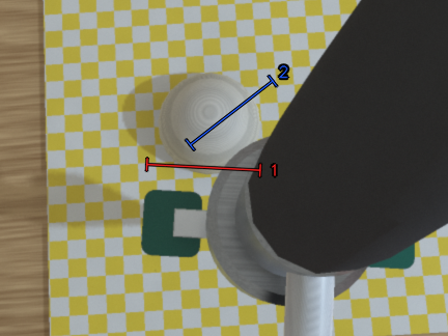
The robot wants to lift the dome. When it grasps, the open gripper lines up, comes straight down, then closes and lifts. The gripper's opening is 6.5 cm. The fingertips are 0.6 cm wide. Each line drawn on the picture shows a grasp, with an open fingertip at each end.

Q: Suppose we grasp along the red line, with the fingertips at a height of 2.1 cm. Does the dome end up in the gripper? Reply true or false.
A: false
